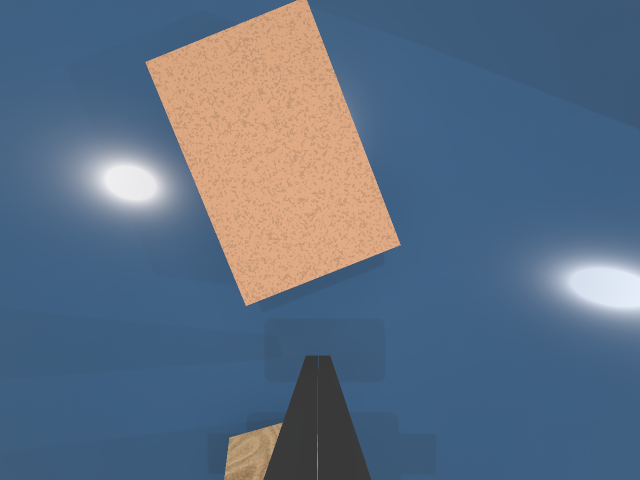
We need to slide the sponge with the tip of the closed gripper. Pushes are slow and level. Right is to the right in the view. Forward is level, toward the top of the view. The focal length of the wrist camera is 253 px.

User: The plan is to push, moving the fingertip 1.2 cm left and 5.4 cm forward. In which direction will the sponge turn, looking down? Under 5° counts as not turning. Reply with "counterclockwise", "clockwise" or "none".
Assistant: none

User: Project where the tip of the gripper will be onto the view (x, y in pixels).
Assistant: (292, 254)
